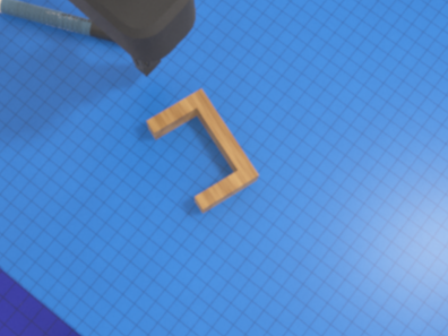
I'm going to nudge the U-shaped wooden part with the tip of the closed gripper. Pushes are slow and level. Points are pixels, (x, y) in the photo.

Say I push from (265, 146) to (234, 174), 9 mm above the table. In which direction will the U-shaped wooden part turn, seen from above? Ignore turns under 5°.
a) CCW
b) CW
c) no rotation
b
